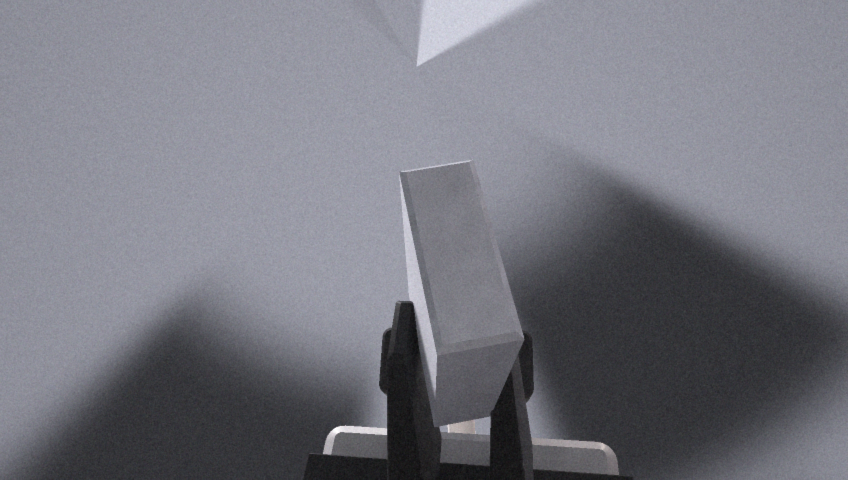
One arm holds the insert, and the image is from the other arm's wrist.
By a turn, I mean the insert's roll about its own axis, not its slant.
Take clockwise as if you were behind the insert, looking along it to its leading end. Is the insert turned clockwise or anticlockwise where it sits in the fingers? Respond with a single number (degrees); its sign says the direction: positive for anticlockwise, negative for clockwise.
-15
